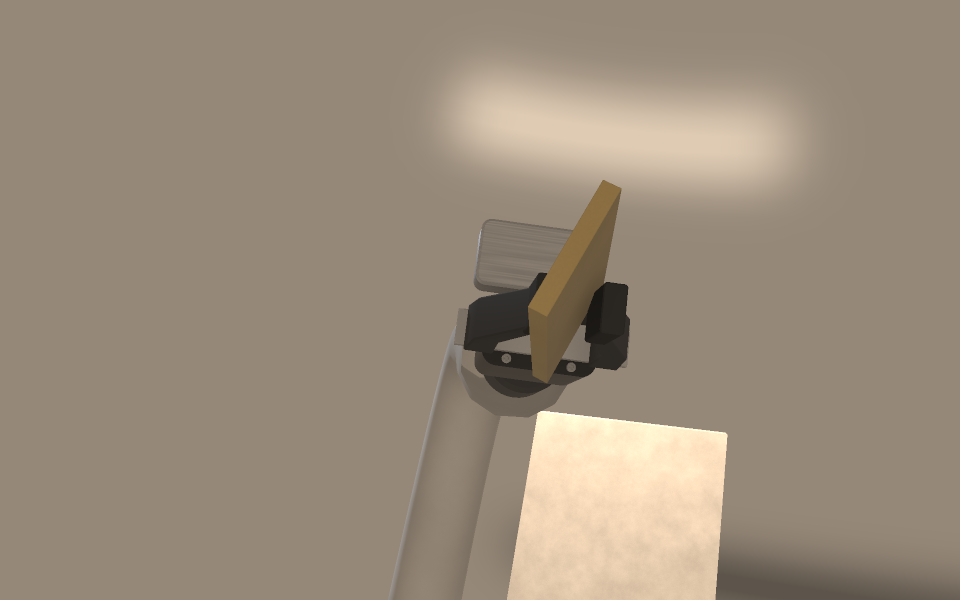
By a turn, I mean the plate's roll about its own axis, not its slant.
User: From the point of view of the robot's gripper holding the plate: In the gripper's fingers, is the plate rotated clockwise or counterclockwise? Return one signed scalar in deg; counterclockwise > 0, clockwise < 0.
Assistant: +24

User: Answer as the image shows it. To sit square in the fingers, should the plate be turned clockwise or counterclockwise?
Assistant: Counterclockwise

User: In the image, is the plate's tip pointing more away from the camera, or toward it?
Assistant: Toward

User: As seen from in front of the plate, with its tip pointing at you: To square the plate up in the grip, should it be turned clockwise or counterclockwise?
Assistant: Counterclockwise

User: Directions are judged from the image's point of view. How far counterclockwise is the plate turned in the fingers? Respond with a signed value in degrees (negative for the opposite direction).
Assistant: -24
